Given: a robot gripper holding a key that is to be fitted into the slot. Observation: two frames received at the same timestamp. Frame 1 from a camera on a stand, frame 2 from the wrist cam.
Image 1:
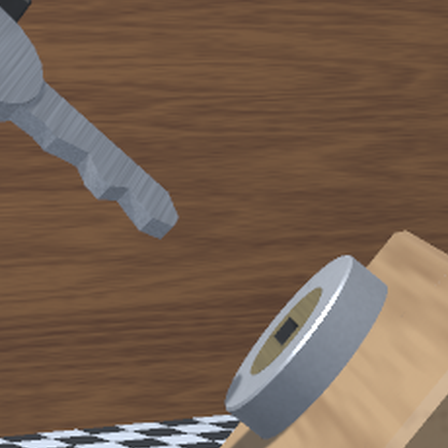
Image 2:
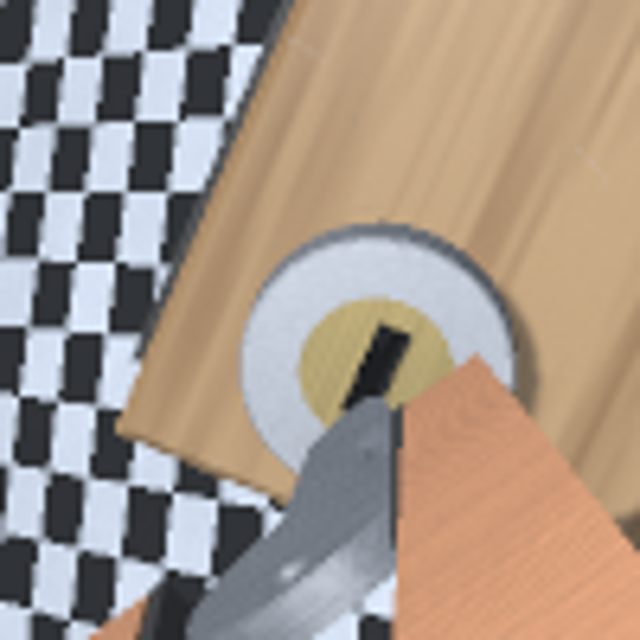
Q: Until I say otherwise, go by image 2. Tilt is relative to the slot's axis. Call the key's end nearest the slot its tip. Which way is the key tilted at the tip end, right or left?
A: Right

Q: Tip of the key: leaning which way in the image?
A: Right

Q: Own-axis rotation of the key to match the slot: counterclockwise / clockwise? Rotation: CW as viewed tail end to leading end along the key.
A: Counterclockwise

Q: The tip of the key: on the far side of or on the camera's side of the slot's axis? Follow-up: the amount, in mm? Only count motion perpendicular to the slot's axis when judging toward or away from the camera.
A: Camera's side, 2 mm

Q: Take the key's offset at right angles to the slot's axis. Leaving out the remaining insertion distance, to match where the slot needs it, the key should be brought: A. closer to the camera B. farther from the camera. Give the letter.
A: B

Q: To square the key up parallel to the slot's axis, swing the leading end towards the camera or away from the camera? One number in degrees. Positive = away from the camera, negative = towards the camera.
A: -0.7

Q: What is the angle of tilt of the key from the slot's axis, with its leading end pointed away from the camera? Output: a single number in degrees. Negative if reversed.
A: +0.7
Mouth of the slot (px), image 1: (286, 331)
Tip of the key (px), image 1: (169, 228)
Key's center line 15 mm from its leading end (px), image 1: (84, 152)
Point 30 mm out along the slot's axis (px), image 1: (111, 191)
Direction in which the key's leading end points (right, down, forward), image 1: [0.74, 0.65, 0.17]
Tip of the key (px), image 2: (364, 418)
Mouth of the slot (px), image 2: (376, 372)
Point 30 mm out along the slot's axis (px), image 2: (359, 479)
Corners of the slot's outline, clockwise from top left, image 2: (379, 321), (413, 335), (373, 423), (339, 409)
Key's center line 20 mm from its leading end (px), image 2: (338, 494)
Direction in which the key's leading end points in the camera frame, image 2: [0.14, -0.41, 0.90]
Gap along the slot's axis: 21 mm
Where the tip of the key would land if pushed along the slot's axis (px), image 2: (375, 349)
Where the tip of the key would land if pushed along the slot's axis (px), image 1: (293, 327)

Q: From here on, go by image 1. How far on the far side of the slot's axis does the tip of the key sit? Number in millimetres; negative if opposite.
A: -2

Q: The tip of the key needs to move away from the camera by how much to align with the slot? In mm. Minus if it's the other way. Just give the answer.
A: +2

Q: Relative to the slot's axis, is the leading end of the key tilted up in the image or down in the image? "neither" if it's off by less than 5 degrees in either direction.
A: neither

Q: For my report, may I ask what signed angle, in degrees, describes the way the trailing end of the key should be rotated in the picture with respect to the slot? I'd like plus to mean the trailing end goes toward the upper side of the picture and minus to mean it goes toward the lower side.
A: -3.0°
